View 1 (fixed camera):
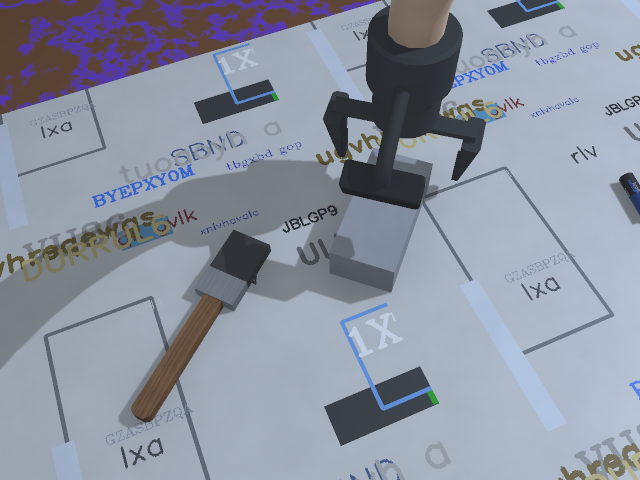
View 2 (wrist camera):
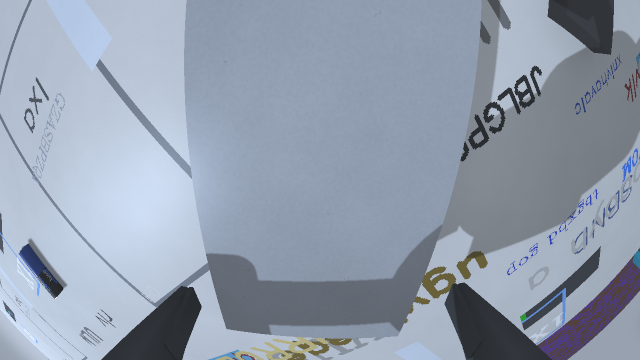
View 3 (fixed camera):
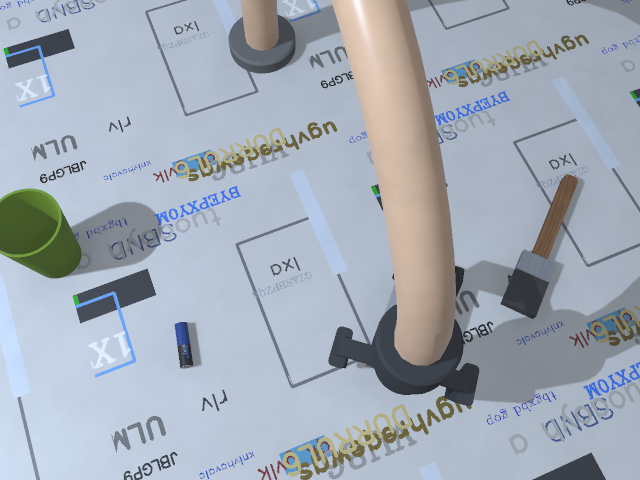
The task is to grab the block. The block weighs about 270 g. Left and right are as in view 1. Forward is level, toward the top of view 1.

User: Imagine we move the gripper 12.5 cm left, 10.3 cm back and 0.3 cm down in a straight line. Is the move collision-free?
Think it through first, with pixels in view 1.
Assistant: Path of the gripper's tip: (398, 163) to (270, 254)
Height above the table: 1.9 cm to 1.6 cm
After 3.9 cm, a finger hits the block at (427, 178).
Answer: No
